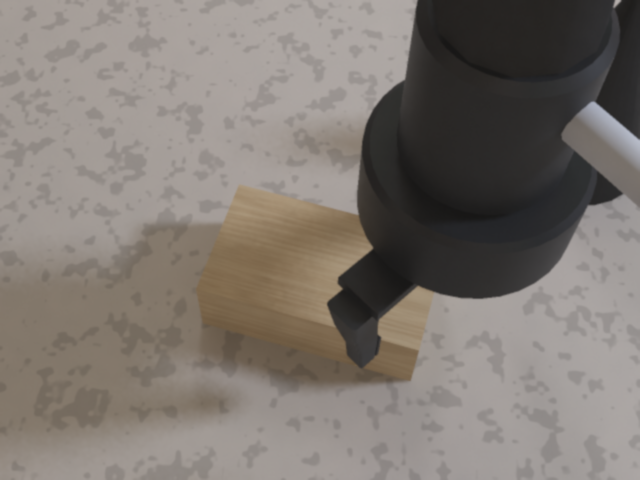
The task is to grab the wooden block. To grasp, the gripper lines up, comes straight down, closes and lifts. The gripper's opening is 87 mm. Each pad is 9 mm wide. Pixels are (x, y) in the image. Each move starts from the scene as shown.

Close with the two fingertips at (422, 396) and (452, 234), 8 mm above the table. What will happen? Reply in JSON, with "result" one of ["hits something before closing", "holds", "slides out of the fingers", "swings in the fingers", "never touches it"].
{"result": "slides out of the fingers"}

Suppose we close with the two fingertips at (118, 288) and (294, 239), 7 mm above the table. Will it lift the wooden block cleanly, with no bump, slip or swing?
No

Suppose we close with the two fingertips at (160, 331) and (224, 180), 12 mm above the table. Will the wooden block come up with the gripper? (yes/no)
no

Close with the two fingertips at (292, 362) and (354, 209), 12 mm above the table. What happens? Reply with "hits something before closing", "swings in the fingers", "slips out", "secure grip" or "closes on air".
secure grip

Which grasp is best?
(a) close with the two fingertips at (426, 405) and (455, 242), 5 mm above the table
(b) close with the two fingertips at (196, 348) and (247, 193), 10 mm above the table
(b)

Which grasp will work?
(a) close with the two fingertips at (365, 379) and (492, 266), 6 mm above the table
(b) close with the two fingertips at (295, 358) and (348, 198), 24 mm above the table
(b)

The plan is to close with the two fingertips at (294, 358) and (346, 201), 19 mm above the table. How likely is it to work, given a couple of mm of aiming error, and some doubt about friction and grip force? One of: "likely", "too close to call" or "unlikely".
likely

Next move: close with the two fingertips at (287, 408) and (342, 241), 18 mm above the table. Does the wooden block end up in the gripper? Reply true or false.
false

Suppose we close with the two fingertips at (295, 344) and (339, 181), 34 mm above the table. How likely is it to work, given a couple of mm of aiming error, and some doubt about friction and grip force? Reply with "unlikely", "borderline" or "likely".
borderline
